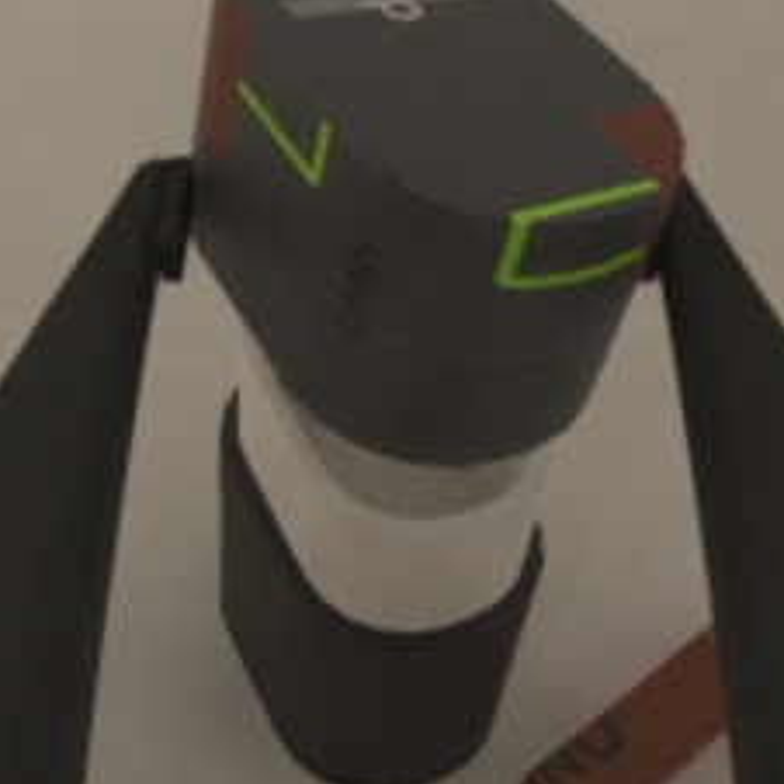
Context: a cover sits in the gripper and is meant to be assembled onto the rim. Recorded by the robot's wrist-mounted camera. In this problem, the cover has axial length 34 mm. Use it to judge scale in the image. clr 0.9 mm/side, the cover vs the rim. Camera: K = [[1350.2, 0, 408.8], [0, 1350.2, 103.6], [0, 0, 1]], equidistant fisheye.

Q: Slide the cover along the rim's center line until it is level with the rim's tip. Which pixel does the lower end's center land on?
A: (362, 448)
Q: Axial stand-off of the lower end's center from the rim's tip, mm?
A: 32 mm
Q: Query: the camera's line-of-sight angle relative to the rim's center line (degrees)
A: 42
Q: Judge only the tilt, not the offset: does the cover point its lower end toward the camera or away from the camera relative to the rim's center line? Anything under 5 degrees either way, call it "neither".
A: neither
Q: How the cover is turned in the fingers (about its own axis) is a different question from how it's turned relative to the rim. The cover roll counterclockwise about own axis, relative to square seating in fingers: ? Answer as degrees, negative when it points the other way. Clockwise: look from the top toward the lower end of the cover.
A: +31
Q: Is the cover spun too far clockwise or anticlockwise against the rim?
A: anticlockwise
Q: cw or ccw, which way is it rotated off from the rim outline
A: ccw
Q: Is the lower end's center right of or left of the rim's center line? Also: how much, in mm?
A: 3 mm left
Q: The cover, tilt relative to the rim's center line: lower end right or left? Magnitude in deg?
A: 6 degrees left
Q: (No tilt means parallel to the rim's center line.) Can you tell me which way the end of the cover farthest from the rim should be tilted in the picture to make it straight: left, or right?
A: Left
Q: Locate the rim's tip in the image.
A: (391, 384)
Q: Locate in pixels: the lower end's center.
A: (382, 281)
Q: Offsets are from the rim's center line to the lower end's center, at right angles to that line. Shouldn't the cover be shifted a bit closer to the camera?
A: No
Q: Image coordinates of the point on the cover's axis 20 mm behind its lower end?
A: (416, 149)
